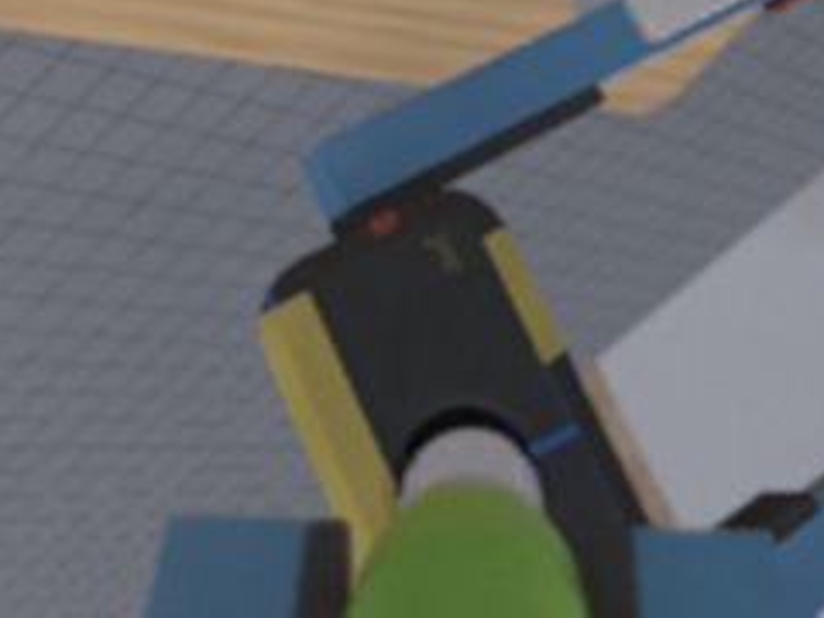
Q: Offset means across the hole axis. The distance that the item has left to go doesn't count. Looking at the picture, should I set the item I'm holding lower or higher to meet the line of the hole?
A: lower
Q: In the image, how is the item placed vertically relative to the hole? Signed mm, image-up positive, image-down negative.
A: +2.6 mm
